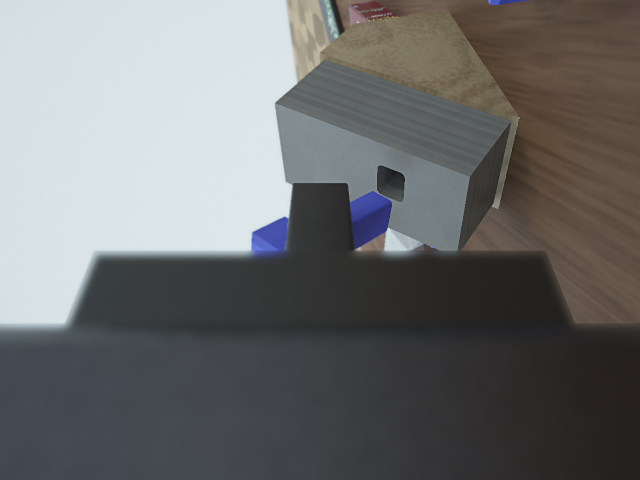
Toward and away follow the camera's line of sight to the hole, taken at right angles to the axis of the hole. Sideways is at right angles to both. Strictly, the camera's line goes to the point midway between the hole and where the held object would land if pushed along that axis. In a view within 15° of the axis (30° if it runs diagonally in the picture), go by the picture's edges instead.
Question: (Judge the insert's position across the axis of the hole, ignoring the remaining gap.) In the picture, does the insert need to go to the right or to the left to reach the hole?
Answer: It needs to go to the left.
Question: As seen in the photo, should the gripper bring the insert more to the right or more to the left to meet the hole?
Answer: It should bring it more to the left.
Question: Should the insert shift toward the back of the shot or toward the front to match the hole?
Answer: Toward the back
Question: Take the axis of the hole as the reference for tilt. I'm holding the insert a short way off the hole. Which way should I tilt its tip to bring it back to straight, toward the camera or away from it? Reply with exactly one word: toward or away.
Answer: toward
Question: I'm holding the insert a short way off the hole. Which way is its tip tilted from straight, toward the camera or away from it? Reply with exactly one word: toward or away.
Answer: away
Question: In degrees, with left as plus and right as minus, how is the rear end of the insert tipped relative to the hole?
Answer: +15°
